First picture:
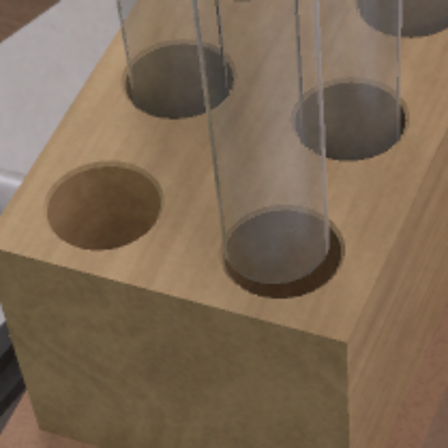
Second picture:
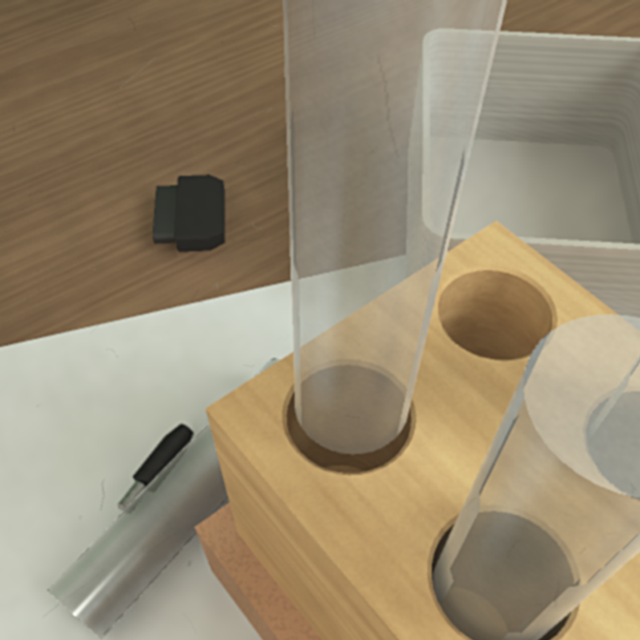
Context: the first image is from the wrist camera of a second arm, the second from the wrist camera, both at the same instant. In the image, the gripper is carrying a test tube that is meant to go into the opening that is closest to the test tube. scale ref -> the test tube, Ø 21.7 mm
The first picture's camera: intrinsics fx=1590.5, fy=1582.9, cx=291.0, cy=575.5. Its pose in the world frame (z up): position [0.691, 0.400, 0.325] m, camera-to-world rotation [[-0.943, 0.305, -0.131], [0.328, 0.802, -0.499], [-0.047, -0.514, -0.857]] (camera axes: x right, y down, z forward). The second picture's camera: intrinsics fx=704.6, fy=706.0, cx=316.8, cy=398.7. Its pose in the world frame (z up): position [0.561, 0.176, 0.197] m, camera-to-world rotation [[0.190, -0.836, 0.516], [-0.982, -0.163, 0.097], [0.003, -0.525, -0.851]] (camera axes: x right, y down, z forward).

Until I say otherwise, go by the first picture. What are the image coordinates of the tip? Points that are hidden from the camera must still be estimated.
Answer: (276, 247)
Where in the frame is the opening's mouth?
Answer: (282, 250)
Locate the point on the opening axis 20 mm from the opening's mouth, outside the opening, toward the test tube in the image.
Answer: (276, 180)
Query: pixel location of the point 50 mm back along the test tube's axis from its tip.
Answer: (259, 51)
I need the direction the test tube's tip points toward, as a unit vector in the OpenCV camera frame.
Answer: [0.05, 0.52, 0.85]
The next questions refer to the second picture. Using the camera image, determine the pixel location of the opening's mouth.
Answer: (349, 414)
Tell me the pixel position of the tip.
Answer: (351, 406)
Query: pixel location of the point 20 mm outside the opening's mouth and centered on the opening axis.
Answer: (353, 354)
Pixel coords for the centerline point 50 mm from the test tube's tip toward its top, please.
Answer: (371, 208)
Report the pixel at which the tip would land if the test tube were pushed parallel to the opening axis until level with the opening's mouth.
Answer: (351, 409)
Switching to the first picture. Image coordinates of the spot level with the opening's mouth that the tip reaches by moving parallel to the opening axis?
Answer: (276, 251)
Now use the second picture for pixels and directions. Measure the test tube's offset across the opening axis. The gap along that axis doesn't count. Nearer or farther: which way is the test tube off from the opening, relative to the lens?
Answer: Farther
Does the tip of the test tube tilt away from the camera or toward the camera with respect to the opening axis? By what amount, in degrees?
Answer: 0 deg
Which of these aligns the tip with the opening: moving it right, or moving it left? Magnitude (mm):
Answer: left, 0.3 mm
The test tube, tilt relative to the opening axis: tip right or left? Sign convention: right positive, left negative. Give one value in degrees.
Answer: -1
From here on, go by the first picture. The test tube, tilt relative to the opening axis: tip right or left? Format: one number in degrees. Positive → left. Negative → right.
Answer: 0
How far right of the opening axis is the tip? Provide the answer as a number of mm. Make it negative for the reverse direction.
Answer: -1.1
